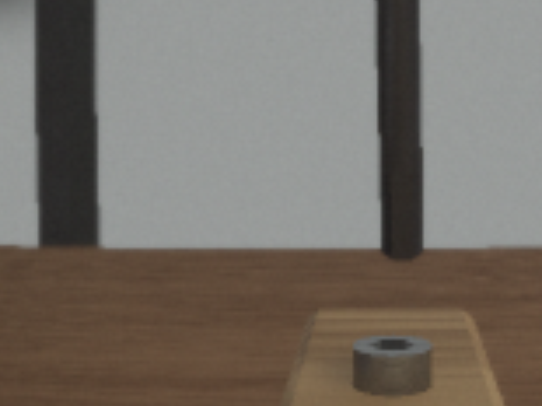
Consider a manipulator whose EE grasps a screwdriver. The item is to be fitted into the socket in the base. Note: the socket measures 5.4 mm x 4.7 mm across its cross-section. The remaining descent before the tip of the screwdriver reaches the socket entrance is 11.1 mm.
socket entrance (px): (392, 345)
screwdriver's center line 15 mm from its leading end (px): (400, 123)
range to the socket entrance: 11.8 cm
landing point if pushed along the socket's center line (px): (402, 350)
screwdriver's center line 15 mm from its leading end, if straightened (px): (402, 119)
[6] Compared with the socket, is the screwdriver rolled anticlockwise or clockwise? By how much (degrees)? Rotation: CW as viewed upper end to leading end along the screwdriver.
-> Hard to tell from this view: somewhere between 20° clockwise and 19° anticlockwise. I'd look again from closer, or from another side.
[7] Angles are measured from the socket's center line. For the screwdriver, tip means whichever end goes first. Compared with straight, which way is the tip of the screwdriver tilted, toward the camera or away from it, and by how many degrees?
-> Away from the camera, 11°
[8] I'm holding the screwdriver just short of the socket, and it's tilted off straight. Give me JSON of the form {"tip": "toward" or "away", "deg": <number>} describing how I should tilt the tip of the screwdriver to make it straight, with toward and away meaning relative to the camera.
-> {"tip": "toward", "deg": 11}
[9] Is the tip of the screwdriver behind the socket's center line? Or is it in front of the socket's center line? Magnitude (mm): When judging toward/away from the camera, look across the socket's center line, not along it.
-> in front, 2.3 mm
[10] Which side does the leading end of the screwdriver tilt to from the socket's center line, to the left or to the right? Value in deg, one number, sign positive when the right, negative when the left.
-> 1
